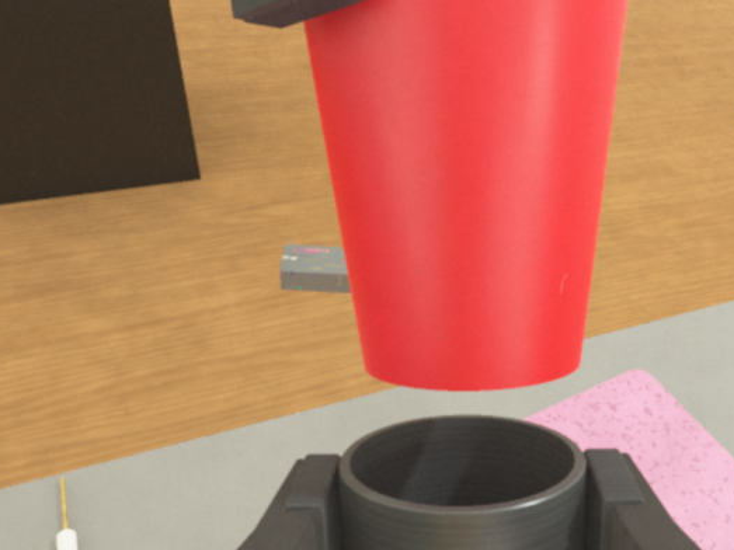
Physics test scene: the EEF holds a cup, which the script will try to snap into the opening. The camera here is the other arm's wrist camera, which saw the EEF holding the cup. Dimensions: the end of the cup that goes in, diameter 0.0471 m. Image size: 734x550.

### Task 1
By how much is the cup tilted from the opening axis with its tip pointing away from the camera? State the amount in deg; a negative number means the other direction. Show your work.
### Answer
If it were straight, the cup would be seen about 75° from end-on
It's seen about 76° from end-on
Its rear end leans 76 - 75 = 1° away from the camera, so its tip points toward the camera
So: -1

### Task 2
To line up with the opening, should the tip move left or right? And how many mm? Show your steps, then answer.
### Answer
Tip at (471, 360), opening at (461, 454)
Gap along the axis ≈ 23.1 mm
Pushed straight in, it lands at (473, 458)
Its miss has a component of 12.0 px right
Scale that way ≈ 4.35 px/mm
Offset = 12.0 / 4.35 = 2.8 mm
So: 2.8 mm left

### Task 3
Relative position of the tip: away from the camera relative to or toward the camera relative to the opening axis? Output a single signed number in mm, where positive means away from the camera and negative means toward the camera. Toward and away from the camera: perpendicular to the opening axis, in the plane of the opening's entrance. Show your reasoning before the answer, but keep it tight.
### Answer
Tip at (471, 360), opening at (461, 454)
Gap along the axis ≈ 23.1 mm
Pushed straight in, it lands at (473, 458)
Its miss has a component of 4.3 px toward the camera
Scale that way ≈ 1.71 px/mm
Offset = 4.3 / 1.71 = 2.5 mm
So: -2.5
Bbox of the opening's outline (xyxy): [349, 417, 574, 506]
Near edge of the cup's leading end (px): (473, 391)
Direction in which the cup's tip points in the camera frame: [0.03, 0.98, 0.20]
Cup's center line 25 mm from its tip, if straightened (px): (469, 247)
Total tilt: 1°
